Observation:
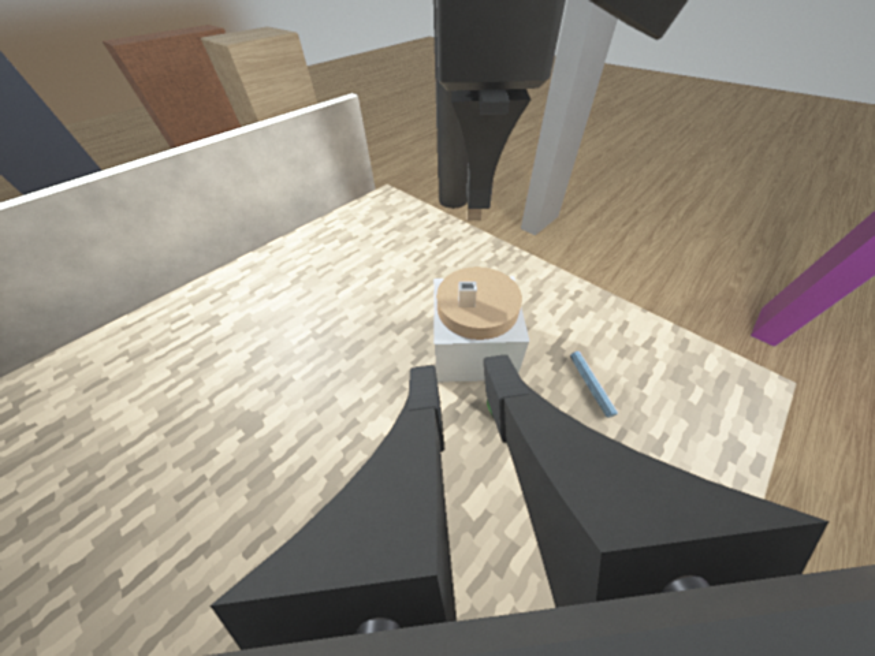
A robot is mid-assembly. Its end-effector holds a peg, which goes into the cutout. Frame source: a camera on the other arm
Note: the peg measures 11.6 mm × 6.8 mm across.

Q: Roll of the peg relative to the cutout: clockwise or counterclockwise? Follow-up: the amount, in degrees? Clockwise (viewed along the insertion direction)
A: Unclear from this view: probably between 18.0° clockwise and 23.0° counterclockwise. A closer look or another angle would help.
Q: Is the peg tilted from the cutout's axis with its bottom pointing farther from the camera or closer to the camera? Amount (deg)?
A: Hard to tell from this view: somewhere between 19.0° closer and 20.0° farther. I'd look again from closer, or from another side.
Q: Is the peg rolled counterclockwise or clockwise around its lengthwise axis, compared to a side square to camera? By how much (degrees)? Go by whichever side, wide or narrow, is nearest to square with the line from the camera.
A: Hard to tell from this view: probably between 4.0° clockwise and 37.0° counterclockwise. A closer look or another angle would help.
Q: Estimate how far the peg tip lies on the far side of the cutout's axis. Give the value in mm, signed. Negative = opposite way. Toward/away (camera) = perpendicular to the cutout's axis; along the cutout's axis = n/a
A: +1.5
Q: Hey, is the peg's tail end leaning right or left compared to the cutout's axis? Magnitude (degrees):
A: Unclear from this view: probably between 27.0° left and 12.0° right. A closer look or another angle would help.
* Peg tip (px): (473, 218)
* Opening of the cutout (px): (467, 285)
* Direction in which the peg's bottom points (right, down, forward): [0.03, 0.62, 0.79]
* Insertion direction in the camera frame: [0.03, 0.62, 0.78]
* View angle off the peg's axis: 57.5°
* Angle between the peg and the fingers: 0.0°
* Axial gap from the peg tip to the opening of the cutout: 77.1 mm
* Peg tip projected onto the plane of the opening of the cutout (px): (469, 285)
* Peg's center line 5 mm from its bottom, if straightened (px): (474, 213)
